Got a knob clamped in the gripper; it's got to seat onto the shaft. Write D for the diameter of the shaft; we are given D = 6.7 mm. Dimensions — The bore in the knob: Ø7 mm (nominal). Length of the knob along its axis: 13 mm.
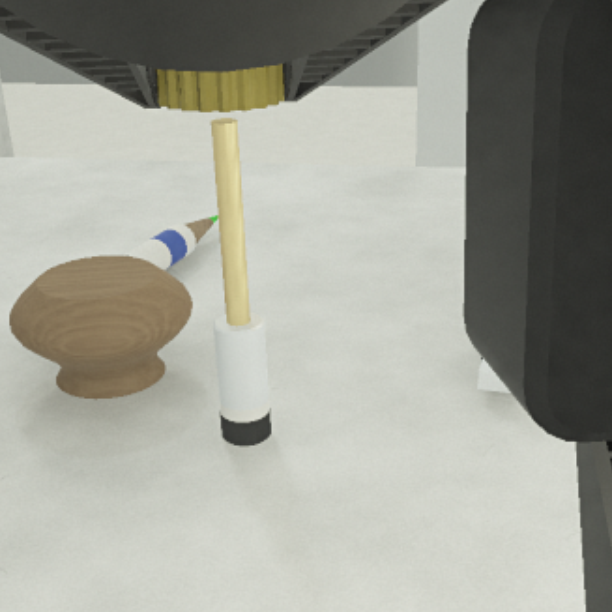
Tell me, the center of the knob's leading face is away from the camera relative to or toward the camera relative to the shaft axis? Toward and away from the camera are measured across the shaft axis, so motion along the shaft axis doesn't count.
toward

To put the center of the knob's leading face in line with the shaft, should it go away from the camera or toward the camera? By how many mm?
away, 5.9 mm

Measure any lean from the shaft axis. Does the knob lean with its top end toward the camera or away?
away

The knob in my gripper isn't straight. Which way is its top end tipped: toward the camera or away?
Away from the camera.

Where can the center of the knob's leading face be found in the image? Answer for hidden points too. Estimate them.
[221, 100]

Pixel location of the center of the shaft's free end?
[224, 121]

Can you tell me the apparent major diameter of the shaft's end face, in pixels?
27 px

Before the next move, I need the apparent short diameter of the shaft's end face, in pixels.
6 px

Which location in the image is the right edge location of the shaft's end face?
[237, 120]

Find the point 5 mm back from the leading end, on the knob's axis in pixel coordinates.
[219, 79]

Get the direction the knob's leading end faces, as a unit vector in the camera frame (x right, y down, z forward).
[0.01, 0.90, 0.44]

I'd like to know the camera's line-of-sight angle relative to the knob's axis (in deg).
80 degrees

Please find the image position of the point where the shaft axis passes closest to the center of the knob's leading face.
[222, 96]

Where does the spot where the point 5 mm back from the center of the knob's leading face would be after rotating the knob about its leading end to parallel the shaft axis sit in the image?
[219, 79]

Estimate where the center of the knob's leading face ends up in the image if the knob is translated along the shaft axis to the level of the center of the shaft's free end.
[222, 126]

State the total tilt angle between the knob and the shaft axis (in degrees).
2 degrees
